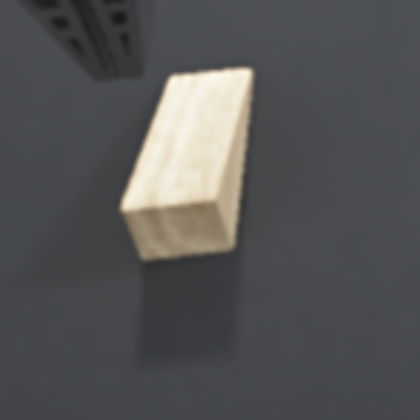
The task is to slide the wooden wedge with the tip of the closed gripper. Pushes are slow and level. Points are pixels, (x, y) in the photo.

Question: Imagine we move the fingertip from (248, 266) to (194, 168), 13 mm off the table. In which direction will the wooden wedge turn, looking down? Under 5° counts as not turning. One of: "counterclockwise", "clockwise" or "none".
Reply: none

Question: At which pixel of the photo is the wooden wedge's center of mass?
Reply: (192, 166)

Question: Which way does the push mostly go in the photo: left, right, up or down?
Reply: up
